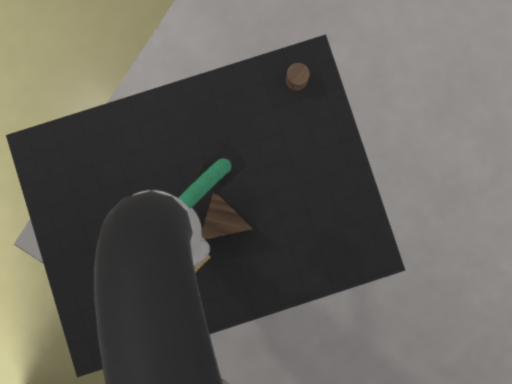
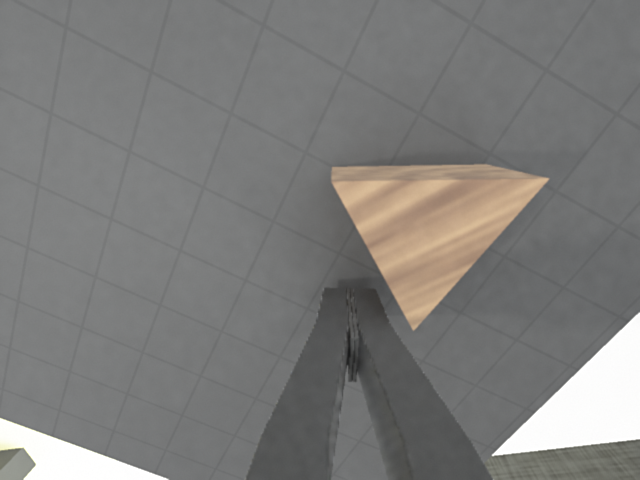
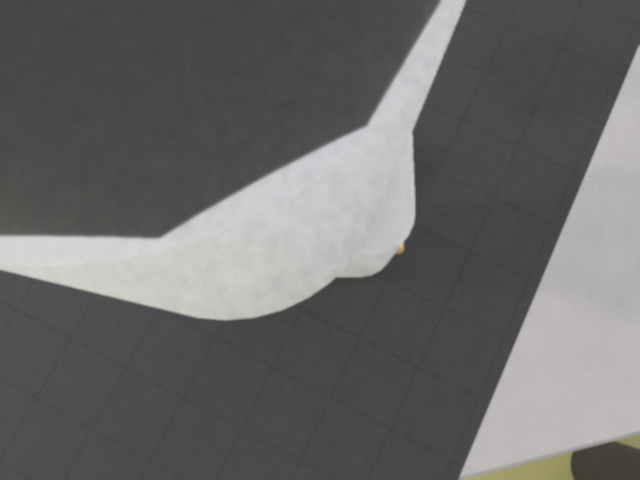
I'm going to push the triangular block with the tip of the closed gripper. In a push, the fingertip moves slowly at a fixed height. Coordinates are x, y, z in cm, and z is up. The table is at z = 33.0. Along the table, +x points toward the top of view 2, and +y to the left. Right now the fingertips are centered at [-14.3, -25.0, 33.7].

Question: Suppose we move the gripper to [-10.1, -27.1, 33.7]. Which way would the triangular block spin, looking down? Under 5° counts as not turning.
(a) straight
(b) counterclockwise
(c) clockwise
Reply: b

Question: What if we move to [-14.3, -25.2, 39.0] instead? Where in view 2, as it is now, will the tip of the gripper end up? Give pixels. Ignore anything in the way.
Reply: [365, 415]
